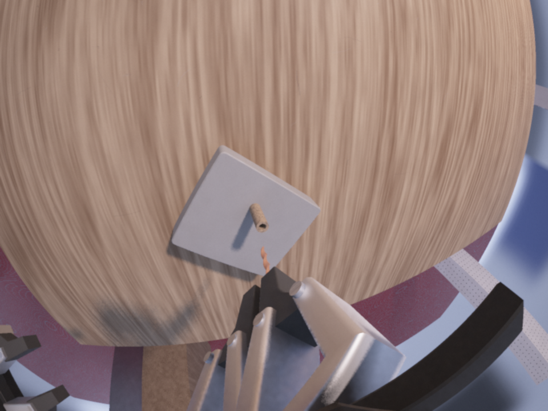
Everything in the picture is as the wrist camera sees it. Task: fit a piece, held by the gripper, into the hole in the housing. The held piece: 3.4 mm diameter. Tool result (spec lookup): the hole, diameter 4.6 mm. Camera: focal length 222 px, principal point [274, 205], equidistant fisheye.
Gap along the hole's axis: 18.6 mm
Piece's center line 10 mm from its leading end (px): [265, 259]
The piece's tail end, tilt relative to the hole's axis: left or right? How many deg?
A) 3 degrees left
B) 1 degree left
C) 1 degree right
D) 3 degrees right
A
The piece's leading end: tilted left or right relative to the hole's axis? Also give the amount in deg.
3 degrees right
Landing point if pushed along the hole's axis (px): [255, 229]
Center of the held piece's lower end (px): [262, 248]
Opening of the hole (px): [262, 227]
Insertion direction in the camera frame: [-0.27, -0.47, 0.84]
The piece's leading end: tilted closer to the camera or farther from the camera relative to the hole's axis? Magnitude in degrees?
7 degrees farther
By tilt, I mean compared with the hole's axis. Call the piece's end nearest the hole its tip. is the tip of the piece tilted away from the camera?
yes
